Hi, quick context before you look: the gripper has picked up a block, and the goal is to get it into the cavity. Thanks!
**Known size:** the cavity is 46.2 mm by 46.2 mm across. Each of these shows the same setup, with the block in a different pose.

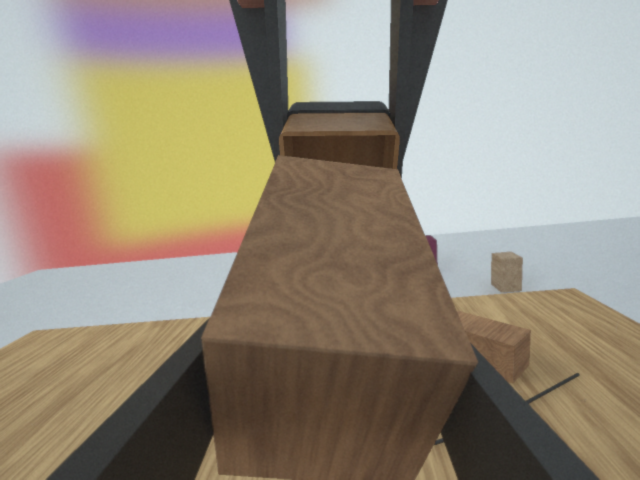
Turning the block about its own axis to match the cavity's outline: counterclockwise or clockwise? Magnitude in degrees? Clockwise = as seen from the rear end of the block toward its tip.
7 degrees counterclockwise

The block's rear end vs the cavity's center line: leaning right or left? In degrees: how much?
0 degrees

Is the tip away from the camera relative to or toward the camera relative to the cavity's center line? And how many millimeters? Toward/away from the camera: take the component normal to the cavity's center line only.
4 mm away
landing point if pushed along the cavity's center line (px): x=331, y=195

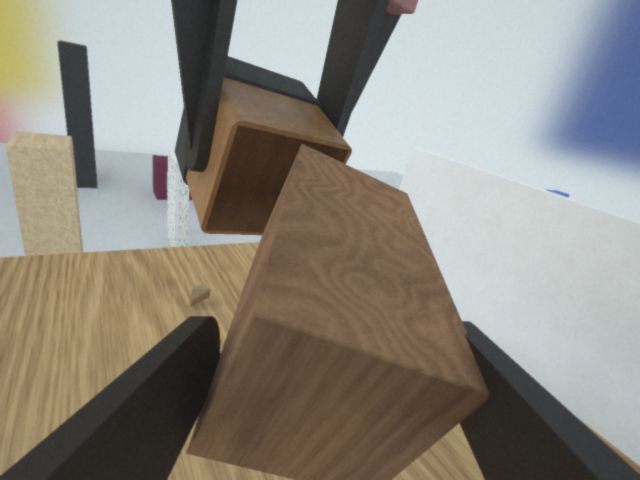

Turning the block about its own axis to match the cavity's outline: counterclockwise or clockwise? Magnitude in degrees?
1 degree counterclockwise

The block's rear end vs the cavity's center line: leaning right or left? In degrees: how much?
16 degrees left

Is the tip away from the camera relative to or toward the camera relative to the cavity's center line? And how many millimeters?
15 mm away
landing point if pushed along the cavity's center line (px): x=318, y=195

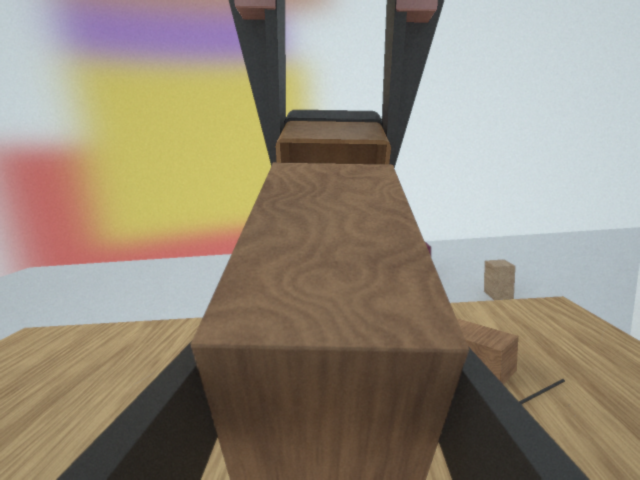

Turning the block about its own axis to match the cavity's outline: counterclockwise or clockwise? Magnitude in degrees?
0 degrees

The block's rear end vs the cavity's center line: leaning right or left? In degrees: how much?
0 degrees

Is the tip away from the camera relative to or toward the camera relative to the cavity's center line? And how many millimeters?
0 mm
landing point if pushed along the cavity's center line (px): x=332, y=193

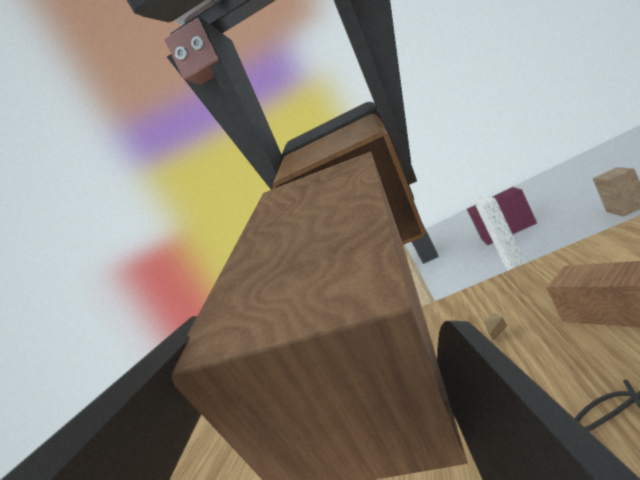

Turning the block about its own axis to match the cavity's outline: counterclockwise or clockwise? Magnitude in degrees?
4 degrees counterclockwise

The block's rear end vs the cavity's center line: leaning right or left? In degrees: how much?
1 degree left

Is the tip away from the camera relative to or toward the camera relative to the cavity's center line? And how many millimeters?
3 mm away
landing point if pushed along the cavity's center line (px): x=336, y=217

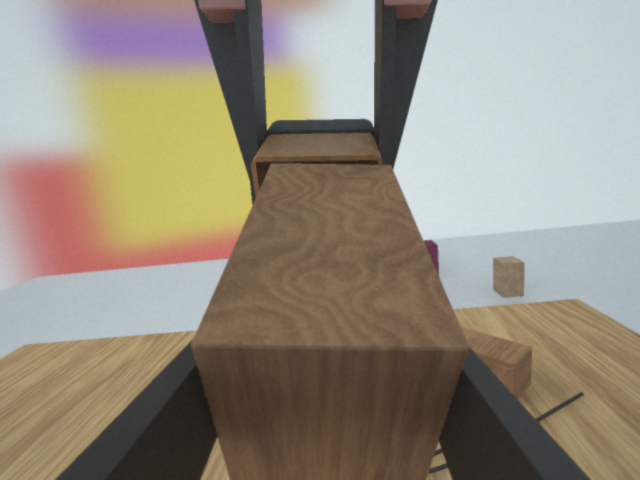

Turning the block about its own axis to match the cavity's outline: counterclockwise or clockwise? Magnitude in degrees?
2 degrees counterclockwise

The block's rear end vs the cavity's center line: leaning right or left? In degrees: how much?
0 degrees
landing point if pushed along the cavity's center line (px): x=330, y=216

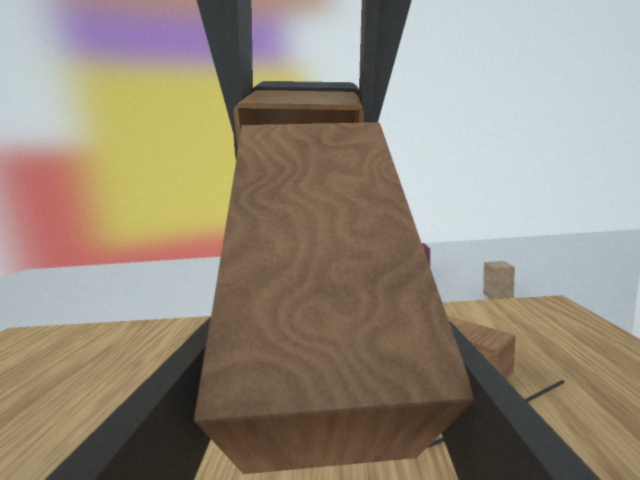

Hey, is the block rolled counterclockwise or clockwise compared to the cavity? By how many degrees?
0 degrees

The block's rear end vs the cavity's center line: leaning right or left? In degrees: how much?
9 degrees right

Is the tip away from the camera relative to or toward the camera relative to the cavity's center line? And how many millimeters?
3 mm toward
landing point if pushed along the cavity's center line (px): x=314, y=164

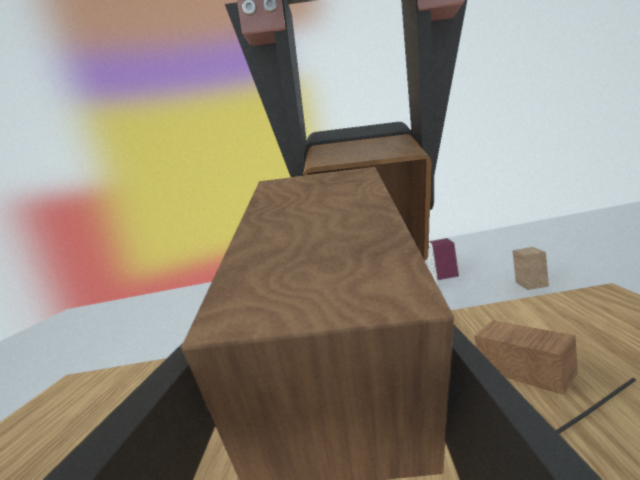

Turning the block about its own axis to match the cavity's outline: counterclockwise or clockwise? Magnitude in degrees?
0 degrees

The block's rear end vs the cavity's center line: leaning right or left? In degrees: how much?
2 degrees right
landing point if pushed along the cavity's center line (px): x=324, y=223

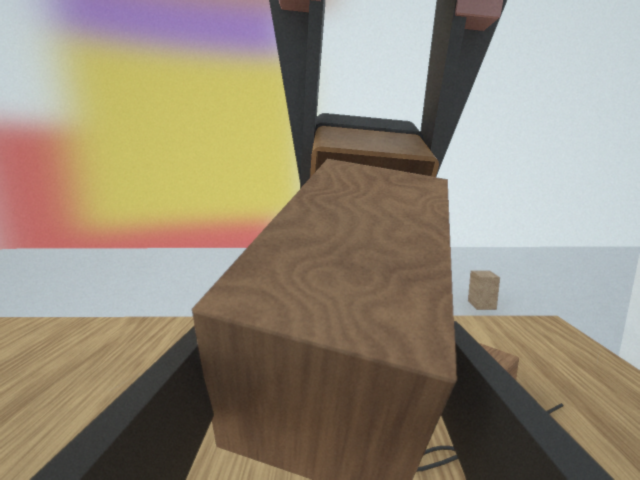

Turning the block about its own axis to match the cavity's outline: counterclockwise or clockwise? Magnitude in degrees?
0 degrees

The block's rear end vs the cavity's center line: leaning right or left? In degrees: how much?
14 degrees left

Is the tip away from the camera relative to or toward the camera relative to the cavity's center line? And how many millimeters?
2 mm away
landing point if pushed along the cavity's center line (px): x=374, y=212
